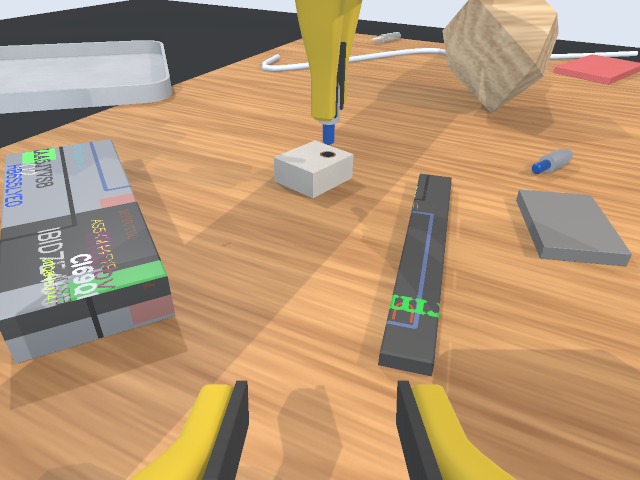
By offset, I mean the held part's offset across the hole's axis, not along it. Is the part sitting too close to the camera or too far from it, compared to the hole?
Too close
